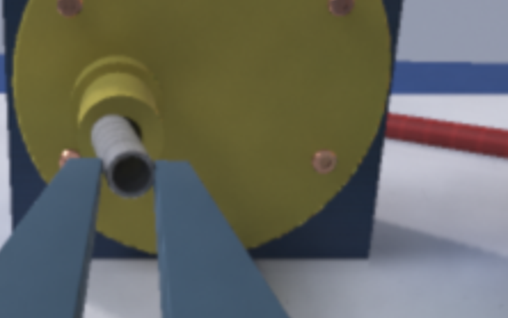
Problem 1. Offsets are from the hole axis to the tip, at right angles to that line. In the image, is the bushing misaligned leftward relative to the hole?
Yes
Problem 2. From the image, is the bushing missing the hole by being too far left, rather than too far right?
Yes
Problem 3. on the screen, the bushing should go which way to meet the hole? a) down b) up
a
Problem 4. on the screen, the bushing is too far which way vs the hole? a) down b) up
b
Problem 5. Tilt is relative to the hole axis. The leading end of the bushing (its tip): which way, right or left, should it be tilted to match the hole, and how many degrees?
Right, 6°
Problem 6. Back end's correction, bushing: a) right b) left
b
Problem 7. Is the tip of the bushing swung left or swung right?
It's swung left.
